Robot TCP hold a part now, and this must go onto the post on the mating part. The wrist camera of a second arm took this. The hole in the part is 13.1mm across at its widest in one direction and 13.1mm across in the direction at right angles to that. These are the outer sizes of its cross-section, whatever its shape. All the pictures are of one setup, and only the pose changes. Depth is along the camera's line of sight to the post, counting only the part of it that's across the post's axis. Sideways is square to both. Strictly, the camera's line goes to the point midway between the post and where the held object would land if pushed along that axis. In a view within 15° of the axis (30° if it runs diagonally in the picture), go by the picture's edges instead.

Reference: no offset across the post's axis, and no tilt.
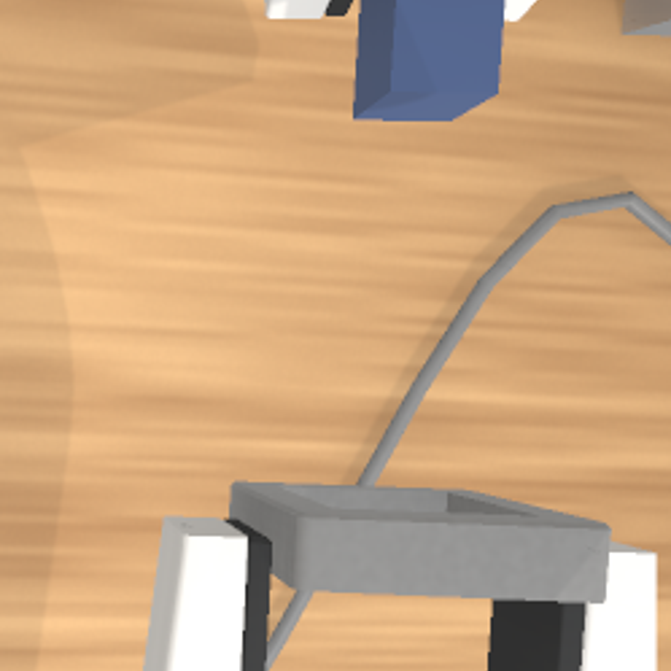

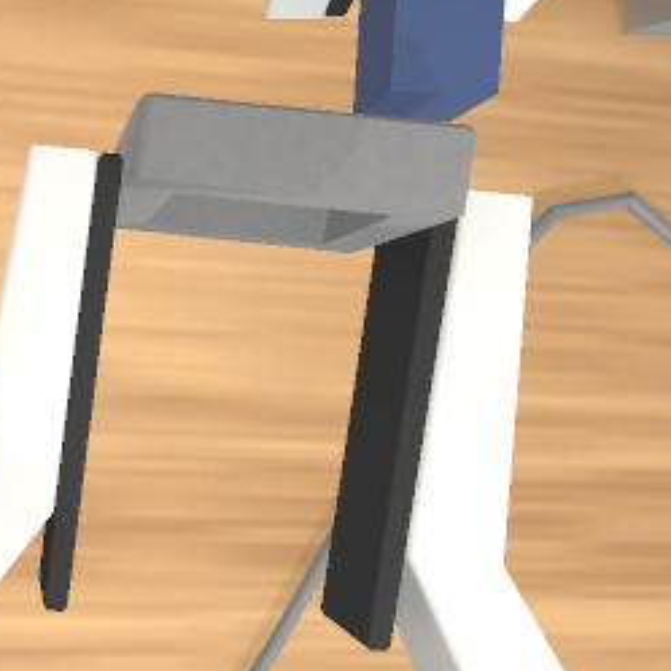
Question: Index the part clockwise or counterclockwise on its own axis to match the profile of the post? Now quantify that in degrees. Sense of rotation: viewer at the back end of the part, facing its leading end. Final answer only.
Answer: 0°

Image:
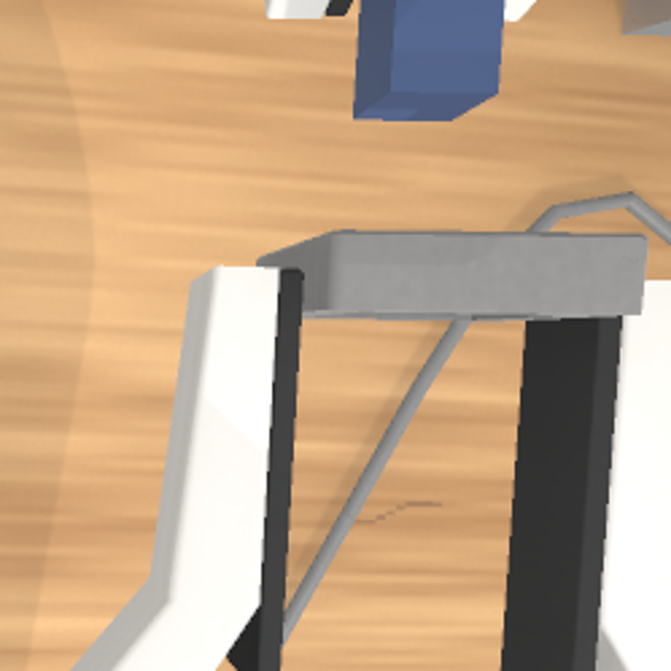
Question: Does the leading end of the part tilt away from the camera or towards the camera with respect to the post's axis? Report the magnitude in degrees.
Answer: 2° towards
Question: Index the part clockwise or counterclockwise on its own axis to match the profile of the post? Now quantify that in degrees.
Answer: 0°

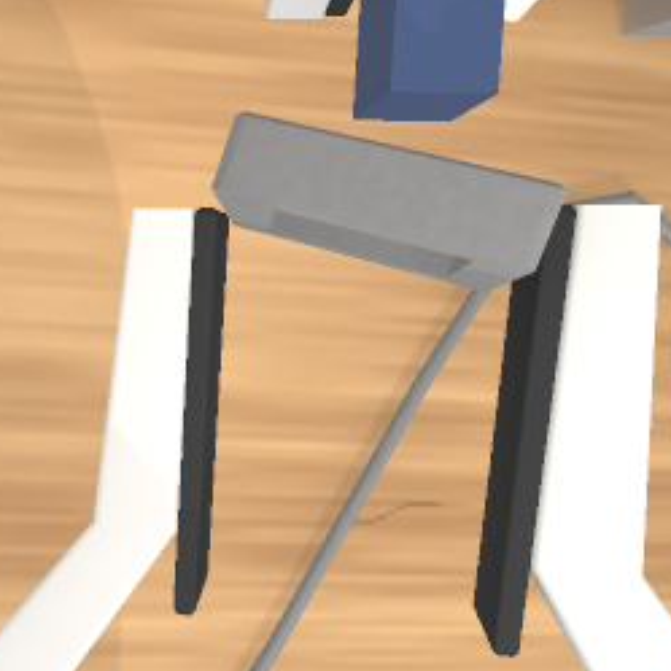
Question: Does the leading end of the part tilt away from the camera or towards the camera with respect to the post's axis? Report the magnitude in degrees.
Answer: 1° towards
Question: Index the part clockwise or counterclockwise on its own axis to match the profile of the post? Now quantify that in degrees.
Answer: 17° clockwise

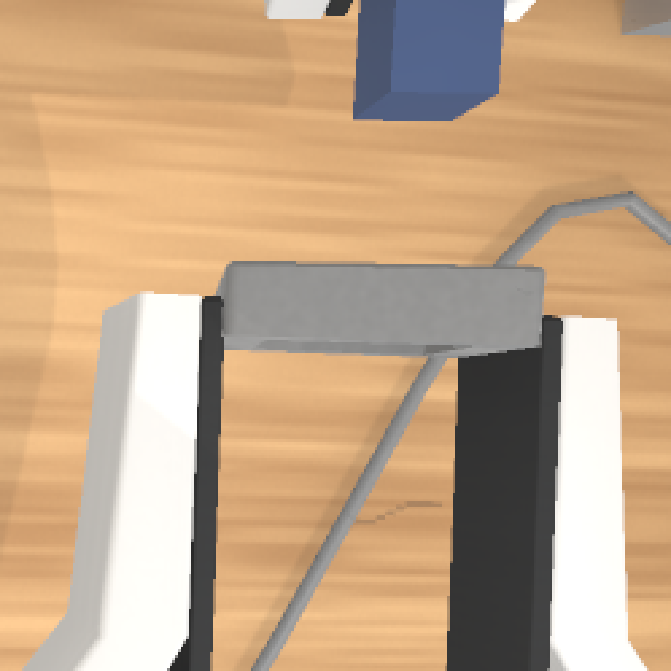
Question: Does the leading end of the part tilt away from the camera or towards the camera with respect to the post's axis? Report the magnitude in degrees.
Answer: 1° away
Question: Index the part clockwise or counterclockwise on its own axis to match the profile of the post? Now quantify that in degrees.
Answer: 10° clockwise

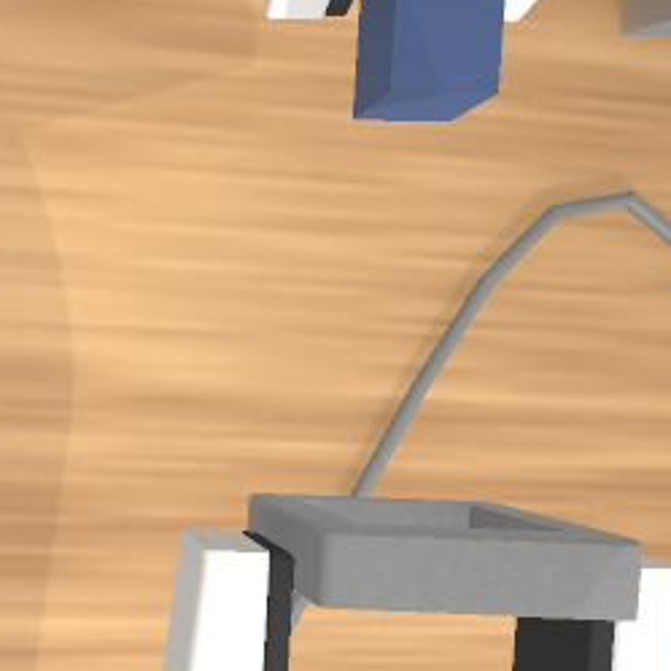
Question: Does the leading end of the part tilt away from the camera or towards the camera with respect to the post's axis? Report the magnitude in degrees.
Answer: 0°
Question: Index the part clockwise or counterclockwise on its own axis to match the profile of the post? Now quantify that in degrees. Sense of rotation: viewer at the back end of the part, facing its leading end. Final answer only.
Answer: 0°

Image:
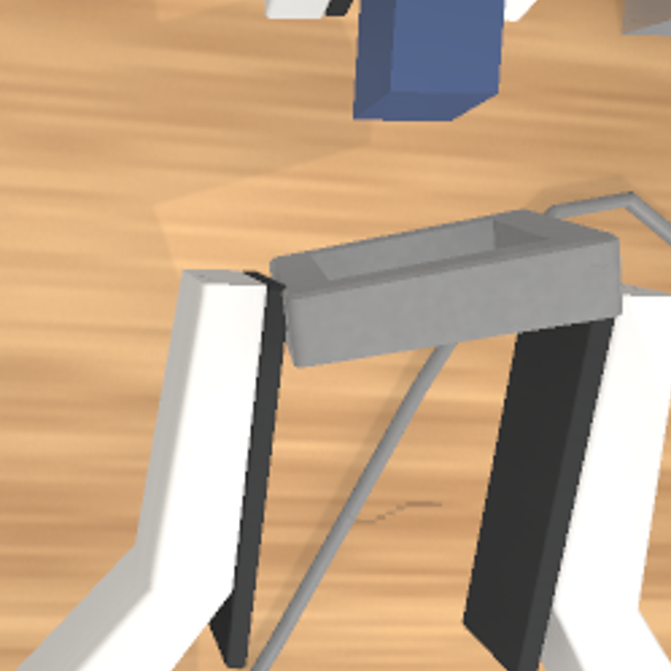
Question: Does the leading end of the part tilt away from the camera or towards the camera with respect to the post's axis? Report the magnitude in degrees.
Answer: 16° towards
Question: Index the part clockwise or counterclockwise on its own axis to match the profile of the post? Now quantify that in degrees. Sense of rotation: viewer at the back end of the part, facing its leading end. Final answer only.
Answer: 12° clockwise

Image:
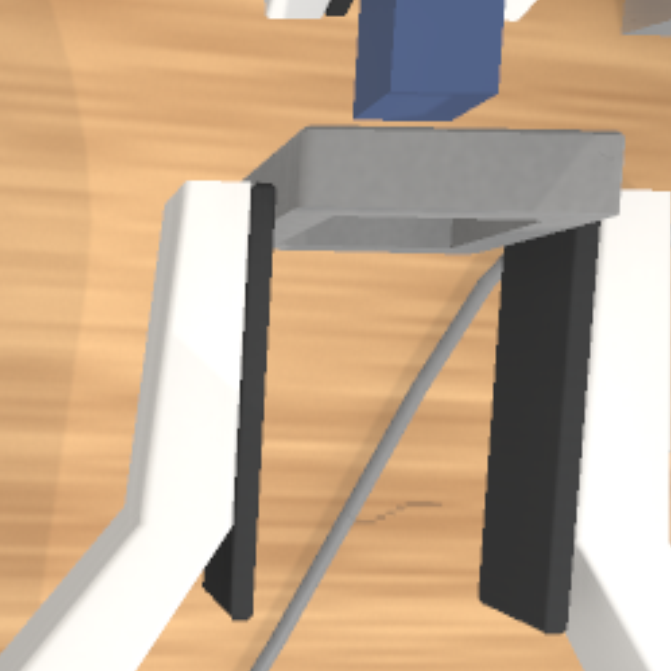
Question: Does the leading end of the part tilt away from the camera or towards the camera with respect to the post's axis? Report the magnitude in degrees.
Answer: 0°
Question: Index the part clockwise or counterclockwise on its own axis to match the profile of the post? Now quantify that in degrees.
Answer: 0°
